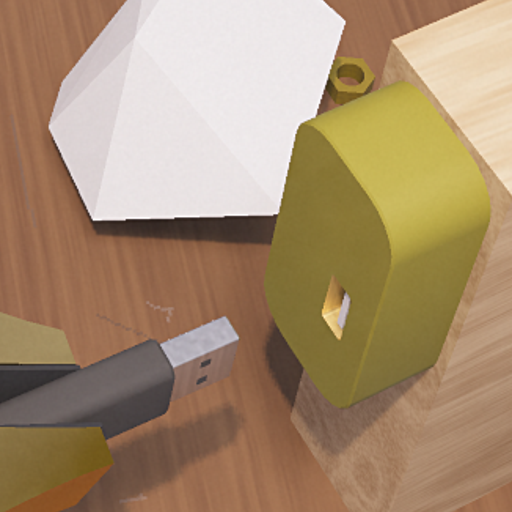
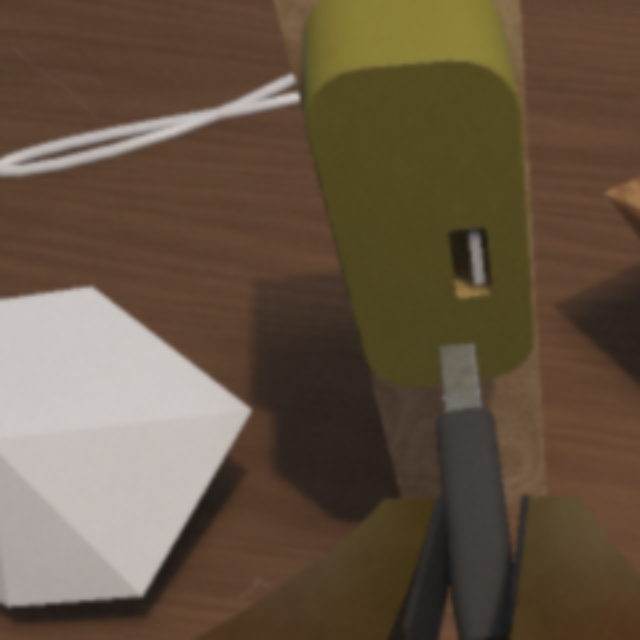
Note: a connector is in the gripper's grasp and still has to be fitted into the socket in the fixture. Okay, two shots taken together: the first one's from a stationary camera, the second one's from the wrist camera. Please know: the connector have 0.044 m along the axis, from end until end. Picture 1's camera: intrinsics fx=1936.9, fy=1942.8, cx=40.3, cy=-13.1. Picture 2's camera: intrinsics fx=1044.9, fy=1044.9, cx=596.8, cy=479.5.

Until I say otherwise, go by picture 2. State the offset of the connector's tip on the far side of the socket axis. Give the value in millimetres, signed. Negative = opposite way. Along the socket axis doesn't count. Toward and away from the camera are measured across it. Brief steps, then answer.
Picture 2: tip at [460, 374], socket at [471, 263]
Picture 1: tip at [228, 345], socket at [336, 307]
Let g be the gap along the axis, d the offset away from picture 2's camera, and s the offset to the right in picture 2
s ≈ -3.5 mm
In picture 2 it looks 14.4 mm out along the axis: 0.68 g + 0.73 d + 0.01 s = 14.4
In picture 1 it looks 17.6 mm out along the axis: 0.93 g + 0.34 d - 0.14 s = 17.6
Solving: g = 16.9 mm, d = 4.0 mm
Answer: 4.0
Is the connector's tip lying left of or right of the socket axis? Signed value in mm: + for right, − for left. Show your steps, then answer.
Tip at [460, 374], socket at [471, 263]
Gap along the axis ≈ 17.0 mm
Pushed straight in, it lands at [449, 286]
Its miss has a component of 24.2 px left
Scale that way ≈ 7.02 px/mm
Offset = 24.2 / 7.02 = 3.4 mm
Answer: -3.4
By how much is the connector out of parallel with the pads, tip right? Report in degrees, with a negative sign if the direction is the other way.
-8
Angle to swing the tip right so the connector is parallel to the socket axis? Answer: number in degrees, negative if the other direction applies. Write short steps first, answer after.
Tip at [460, 374]
30 mm back along its center line: [481, 560]
If it were straight, that would be at [484, 563]
The difference has a component of 2.2 px left
At about 8.46 px/mm, that's 2.2 / 8.46 = 0.3 mm
Its back end leans asin(0.3 / 30) = 1° that way, so its tip points right
Answer: -1
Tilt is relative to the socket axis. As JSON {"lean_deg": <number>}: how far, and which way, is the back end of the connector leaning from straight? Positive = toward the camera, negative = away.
{"lean_deg": 2}
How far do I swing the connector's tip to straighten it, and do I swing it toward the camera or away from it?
2°, toward the camera
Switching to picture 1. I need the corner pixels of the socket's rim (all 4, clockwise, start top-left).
[332, 273], [351, 300], [339, 341], [321, 314]
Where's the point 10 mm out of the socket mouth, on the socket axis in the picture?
[281, 333]
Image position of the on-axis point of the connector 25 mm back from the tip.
[85, 408]
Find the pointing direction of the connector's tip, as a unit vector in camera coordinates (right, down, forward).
[0.89, -0.32, 0.32]
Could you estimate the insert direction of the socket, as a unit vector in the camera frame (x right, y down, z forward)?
[0.89, -0.34, 0.30]
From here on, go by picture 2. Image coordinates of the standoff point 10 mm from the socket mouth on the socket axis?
[478, 314]
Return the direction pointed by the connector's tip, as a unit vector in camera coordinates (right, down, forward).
[-0.16, -0.79, 0.59]
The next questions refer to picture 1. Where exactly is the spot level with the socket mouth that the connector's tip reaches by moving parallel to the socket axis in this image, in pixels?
[320, 302]
